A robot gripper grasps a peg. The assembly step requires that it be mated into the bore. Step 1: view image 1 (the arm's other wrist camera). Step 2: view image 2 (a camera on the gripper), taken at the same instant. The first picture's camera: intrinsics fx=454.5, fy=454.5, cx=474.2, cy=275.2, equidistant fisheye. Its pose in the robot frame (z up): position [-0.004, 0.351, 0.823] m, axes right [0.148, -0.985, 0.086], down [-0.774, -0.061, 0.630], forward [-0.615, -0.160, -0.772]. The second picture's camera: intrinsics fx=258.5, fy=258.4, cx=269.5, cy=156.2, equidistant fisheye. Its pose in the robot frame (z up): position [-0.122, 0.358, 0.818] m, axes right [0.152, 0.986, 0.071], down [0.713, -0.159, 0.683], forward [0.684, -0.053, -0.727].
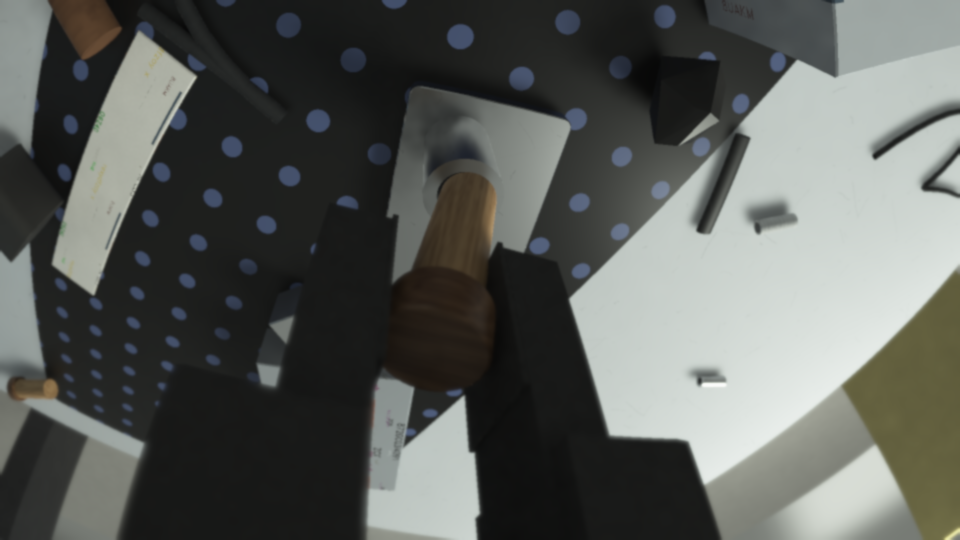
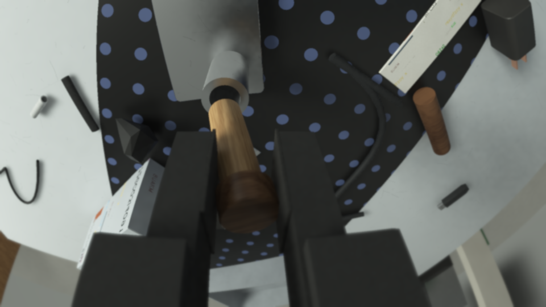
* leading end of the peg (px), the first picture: [468, 198]
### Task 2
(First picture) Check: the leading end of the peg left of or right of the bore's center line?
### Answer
right
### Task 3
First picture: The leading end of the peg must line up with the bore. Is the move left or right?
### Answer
left
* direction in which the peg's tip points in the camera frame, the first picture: [0.10, -0.57, 0.81]
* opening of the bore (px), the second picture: [224, 99]
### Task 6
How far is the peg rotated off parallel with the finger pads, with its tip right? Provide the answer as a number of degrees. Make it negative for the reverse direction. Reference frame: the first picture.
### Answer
11
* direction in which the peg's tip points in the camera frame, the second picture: [-0.26, -0.67, 0.69]
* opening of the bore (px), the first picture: [463, 196]
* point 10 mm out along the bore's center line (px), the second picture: [223, 110]
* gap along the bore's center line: 6.8 mm
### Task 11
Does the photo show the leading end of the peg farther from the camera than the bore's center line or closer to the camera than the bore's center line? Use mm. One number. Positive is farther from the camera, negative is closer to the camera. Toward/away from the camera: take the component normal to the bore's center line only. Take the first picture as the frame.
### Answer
-3.0
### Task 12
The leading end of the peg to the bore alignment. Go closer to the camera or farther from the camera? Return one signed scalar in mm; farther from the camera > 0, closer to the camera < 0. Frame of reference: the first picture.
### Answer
3.0
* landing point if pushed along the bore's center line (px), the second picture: [225, 104]
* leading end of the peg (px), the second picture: [224, 112]
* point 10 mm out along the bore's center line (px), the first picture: [466, 214]
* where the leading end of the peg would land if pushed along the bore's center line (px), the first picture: [466, 185]
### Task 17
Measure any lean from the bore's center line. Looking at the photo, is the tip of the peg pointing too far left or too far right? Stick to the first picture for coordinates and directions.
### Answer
It's pointing too far right.
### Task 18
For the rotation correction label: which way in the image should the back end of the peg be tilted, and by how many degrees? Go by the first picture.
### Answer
Right, 10°
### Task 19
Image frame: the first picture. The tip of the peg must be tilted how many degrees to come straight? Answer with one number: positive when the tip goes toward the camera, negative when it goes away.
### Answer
+5°
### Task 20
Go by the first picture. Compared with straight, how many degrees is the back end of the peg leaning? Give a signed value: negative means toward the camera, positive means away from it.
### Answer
-5°
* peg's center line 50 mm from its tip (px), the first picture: [436, 325]
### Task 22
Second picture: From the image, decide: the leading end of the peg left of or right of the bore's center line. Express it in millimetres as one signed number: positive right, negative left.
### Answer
0.8
